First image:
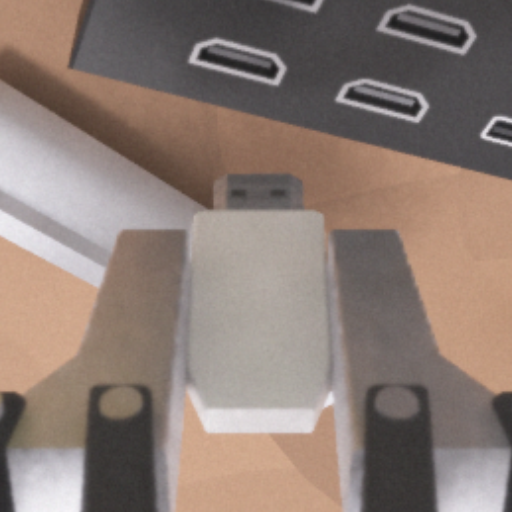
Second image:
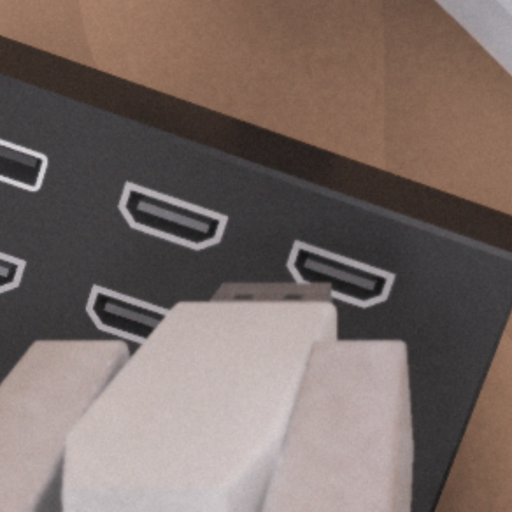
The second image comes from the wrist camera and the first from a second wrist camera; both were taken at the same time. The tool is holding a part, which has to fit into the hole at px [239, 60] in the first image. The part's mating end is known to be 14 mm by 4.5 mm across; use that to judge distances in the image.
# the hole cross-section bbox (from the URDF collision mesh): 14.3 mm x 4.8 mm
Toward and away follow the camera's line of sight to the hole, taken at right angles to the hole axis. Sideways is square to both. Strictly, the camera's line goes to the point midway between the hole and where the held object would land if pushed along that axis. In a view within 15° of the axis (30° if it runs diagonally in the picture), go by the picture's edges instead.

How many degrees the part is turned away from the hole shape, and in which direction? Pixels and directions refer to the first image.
20° counterclockwise

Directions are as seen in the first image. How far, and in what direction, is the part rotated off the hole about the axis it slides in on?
20 degrees counterclockwise

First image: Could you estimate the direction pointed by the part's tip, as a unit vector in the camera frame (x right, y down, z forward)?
[0.00, -0.65, 0.76]

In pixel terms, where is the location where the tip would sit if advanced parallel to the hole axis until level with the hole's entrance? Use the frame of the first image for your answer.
[258, 89]

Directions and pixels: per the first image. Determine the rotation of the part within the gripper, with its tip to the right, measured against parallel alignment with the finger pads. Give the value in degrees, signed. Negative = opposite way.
0

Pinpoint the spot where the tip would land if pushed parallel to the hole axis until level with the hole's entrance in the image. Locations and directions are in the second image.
[317, 233]

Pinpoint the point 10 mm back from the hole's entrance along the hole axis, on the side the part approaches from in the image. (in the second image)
[323, 308]

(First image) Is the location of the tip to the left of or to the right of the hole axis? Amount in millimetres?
right, 3.2 mm

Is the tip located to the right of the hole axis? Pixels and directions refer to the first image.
yes

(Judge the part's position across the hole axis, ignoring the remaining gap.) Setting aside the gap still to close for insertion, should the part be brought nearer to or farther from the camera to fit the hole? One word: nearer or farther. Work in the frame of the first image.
nearer

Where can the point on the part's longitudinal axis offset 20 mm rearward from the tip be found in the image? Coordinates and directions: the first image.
[258, 289]

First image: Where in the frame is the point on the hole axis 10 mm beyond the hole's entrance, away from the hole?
[239, 102]

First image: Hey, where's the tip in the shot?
[258, 181]

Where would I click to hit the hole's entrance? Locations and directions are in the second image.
[338, 276]

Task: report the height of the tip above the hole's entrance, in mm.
20.9 mm

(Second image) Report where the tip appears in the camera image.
[278, 298]

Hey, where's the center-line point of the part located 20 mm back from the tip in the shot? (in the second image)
[225, 386]
